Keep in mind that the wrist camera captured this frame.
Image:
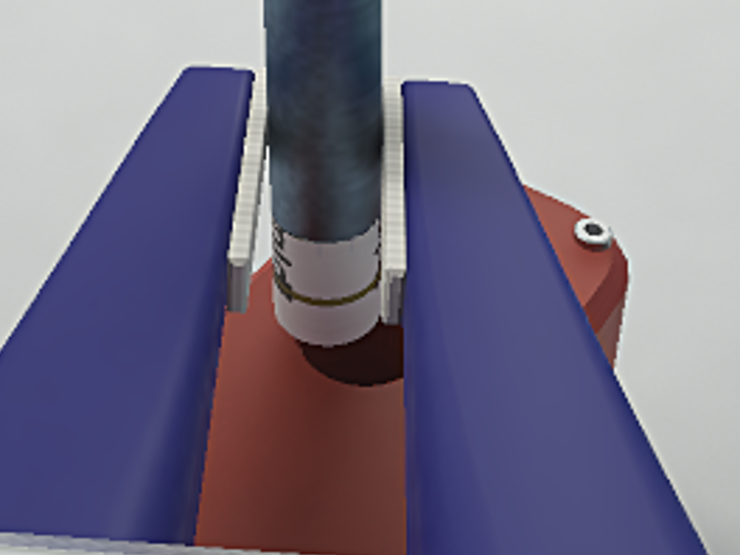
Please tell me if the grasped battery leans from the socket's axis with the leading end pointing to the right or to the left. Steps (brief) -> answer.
Leading end at (327, 307)
30 mm back along its center line: (323, 45)
If it were straight, that would be at (344, 44)
The difference has a component of 20.6 px to the left
At about 11.21 px/mm, that's 20.6 / 11.21 = 1.8 mm
Its rear end leans asin(1.8 / 30) = 3° that way, so its leading end points to the right
So: Right
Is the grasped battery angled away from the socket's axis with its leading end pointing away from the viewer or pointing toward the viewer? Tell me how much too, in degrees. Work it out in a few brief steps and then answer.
If it were straight, the grasped battery would be seen about 47° from end-on
It's seen about 46° from end-on
Its rear end leans 47 - 46 = 1° toward the viewer, so its leading end points away from the viewer
So: Away, 1°
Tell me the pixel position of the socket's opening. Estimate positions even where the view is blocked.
(361, 332)
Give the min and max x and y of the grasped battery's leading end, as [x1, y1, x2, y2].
[276, 269, 379, 347]
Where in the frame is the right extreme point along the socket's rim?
(424, 338)
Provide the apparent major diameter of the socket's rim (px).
126 px
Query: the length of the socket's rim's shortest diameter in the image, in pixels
95 px
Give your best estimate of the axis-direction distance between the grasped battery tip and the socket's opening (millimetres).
2.7 mm
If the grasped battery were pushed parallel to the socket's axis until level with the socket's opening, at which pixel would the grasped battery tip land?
(326, 328)
